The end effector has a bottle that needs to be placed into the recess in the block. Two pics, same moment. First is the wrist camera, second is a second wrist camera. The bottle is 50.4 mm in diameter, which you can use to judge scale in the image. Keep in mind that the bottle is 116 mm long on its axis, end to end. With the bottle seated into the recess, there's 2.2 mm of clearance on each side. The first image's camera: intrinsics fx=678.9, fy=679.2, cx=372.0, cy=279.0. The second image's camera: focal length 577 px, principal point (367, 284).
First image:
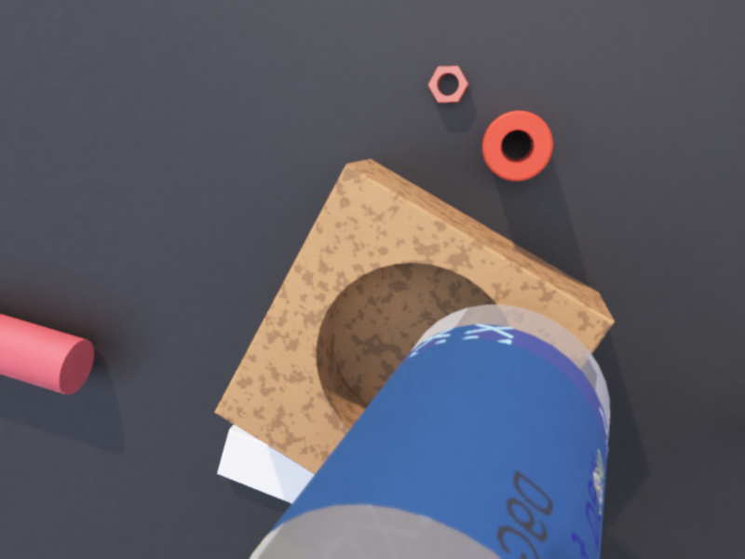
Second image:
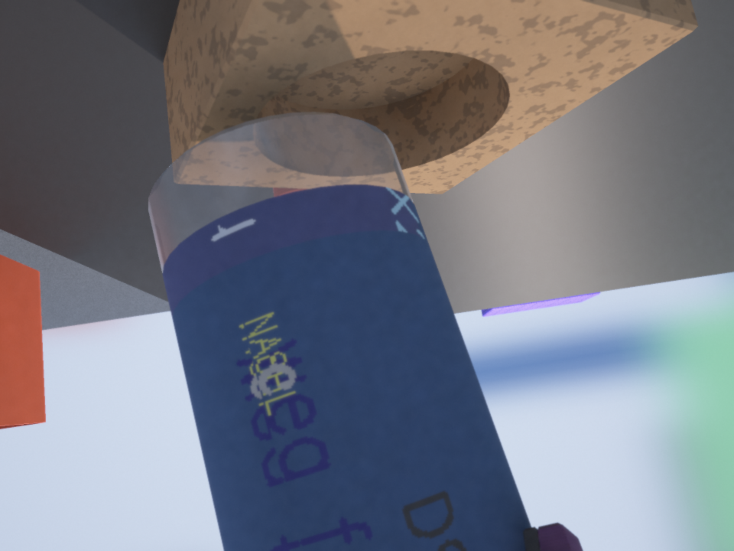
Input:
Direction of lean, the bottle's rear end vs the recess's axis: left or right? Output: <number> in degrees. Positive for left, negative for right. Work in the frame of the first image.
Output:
8

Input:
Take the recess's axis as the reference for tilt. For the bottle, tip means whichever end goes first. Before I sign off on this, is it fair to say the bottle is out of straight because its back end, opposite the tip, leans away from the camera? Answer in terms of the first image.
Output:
Yes

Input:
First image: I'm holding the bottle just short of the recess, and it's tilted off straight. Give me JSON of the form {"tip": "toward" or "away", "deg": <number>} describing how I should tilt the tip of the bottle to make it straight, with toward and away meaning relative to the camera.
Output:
{"tip": "away", "deg": 7}
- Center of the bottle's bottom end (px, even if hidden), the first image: (503, 398)
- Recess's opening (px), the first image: (414, 362)
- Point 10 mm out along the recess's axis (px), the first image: (408, 375)
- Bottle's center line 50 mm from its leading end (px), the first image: (455, 518)
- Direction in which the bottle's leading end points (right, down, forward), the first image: [0.35, -0.29, 0.89]
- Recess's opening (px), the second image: (381, 126)
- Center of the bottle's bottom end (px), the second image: (274, 182)
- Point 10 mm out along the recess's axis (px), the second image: (388, 169)
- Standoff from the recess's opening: 10.5 mm
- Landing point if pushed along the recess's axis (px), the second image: (269, 135)
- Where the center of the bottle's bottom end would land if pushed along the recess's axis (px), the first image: (503, 382)

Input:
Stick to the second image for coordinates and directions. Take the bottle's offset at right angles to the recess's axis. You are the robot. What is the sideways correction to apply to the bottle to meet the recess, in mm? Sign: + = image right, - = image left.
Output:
+23.9 mm

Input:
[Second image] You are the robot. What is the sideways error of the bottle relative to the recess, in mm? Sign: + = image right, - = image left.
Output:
-23.9 mm

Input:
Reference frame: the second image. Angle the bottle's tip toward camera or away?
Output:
toward

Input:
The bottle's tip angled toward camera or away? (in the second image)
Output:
away
